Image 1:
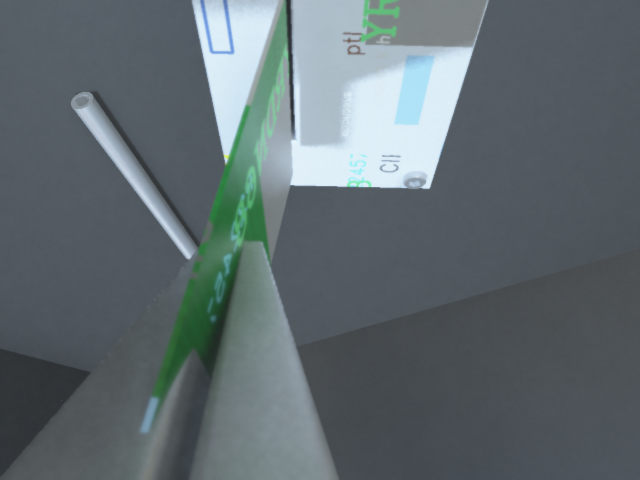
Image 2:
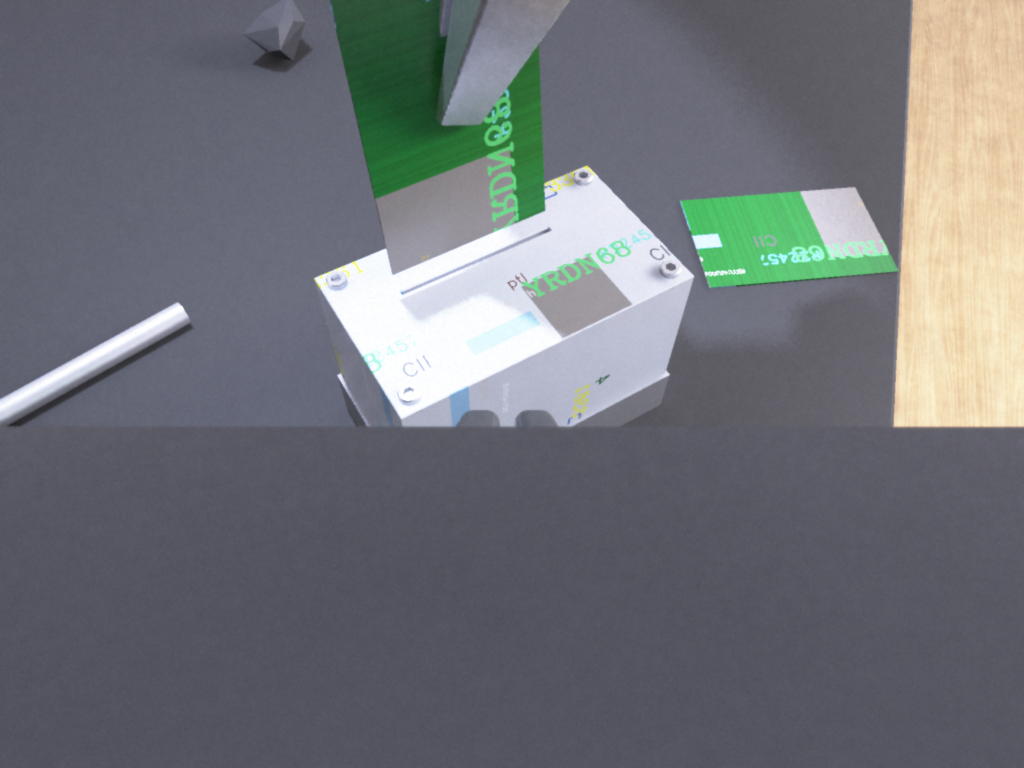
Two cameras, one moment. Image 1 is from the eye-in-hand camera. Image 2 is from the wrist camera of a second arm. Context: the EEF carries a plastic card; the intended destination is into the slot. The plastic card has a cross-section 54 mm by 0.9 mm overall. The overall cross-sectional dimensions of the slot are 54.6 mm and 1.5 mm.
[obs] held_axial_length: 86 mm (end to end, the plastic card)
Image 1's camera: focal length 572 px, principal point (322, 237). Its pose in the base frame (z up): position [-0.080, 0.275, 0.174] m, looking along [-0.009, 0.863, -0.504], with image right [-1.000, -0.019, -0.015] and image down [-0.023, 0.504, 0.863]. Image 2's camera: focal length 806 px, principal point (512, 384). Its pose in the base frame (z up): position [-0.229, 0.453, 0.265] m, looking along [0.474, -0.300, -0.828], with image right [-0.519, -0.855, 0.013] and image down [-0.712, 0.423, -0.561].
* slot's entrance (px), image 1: (289, 63)
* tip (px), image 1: (288, 100)
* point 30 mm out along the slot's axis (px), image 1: (283, 169)
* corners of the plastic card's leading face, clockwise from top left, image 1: (281, 0), (285, 1), (293, 170), (289, 169)
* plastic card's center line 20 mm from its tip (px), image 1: (268, 171)
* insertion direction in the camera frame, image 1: [0.02, -0.86, 0.50]
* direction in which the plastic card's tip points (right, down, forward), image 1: [0.17, -0.85, 0.50]
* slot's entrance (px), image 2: (477, 259)
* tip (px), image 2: (471, 241)
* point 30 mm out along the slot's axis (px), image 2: (475, 188)
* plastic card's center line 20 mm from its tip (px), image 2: (464, 187)
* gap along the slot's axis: 9.2 mm
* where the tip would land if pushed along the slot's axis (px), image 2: (471, 262)
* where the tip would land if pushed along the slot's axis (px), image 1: (289, 70)
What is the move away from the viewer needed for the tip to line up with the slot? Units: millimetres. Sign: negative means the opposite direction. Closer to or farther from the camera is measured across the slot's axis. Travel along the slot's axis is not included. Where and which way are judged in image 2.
0.9
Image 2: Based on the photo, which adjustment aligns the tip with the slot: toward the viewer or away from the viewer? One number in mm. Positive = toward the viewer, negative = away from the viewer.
-0.9
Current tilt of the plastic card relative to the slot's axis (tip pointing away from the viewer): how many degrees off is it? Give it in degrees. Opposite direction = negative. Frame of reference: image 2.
-8
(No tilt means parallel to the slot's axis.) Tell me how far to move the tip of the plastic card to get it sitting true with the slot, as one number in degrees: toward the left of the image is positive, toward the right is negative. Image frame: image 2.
4°
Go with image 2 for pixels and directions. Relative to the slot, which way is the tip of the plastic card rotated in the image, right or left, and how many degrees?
Right, 4 degrees
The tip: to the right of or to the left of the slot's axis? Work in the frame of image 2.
left
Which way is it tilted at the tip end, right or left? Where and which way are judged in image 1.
right
